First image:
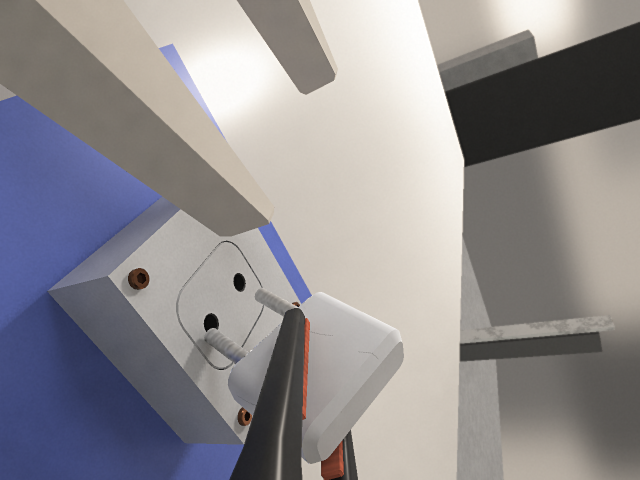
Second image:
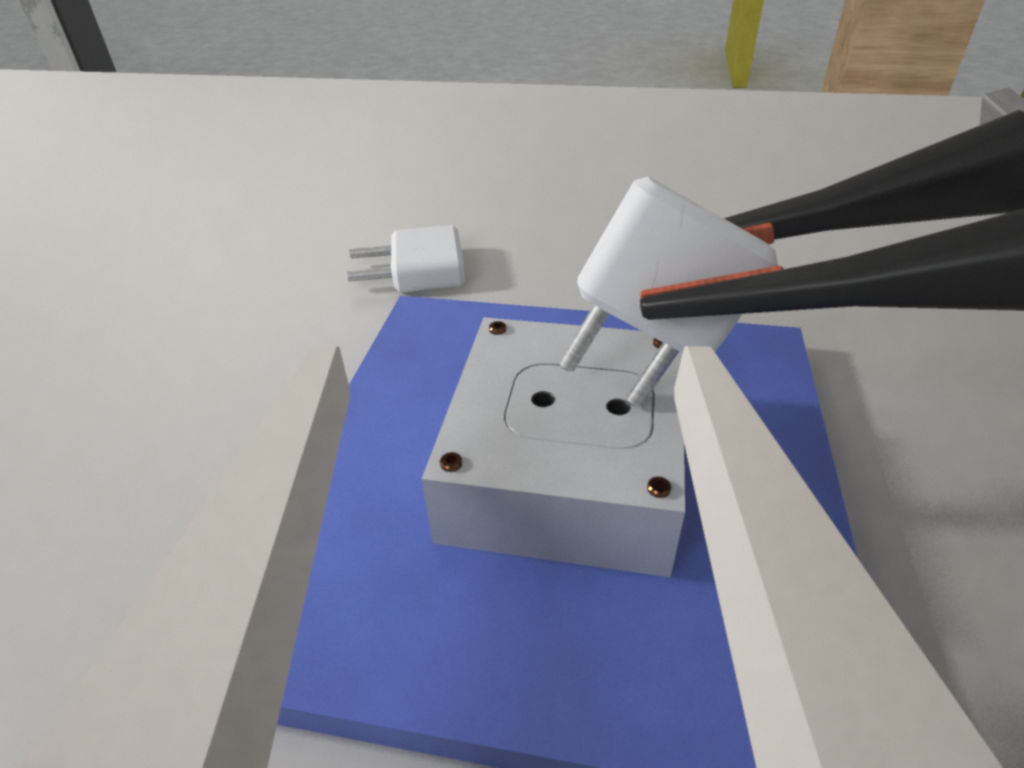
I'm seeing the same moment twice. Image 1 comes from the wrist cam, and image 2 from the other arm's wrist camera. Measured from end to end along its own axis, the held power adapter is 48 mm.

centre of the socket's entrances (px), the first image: (226, 301)
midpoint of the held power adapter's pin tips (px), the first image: (235, 313)
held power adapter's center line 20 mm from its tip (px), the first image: (281, 343)
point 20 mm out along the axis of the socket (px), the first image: (280, 292)
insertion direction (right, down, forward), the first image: [-0.87, 0.20, 0.45]
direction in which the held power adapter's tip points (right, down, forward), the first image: [-0.74, -0.29, 0.61]
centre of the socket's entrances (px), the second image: (580, 402)
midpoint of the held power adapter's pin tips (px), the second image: (599, 385)
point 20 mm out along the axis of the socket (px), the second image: (583, 339)
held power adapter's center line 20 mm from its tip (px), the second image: (642, 318)
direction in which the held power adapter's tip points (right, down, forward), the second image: [-0.45, 0.79, 0.42]
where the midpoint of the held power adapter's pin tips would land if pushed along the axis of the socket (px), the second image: (598, 400)
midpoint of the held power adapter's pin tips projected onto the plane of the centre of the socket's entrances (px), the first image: (222, 315)
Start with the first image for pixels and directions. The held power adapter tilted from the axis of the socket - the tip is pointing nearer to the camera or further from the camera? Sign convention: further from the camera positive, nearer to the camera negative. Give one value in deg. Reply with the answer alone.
+12
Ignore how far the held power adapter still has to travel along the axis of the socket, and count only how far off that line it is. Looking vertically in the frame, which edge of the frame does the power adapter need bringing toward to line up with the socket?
The top edge
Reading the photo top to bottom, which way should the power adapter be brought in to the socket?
Toward the top
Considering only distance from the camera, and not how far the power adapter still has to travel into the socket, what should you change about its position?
Move it farther from the camera
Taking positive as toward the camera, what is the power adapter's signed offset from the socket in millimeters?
+3 mm
